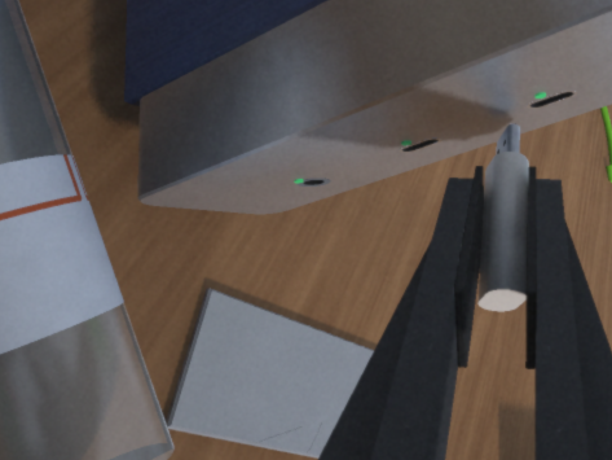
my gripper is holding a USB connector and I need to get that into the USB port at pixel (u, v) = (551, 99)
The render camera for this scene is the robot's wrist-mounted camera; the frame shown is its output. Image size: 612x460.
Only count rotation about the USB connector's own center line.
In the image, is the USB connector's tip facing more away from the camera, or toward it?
Away

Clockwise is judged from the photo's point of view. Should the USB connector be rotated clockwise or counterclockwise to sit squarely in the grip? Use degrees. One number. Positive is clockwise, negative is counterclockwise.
-22

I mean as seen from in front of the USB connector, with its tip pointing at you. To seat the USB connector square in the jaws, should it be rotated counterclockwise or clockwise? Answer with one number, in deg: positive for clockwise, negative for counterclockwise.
22

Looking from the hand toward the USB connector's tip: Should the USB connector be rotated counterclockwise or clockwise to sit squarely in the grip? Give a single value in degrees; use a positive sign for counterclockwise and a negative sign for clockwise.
22

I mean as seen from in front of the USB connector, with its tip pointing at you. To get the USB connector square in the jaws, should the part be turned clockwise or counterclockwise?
Clockwise
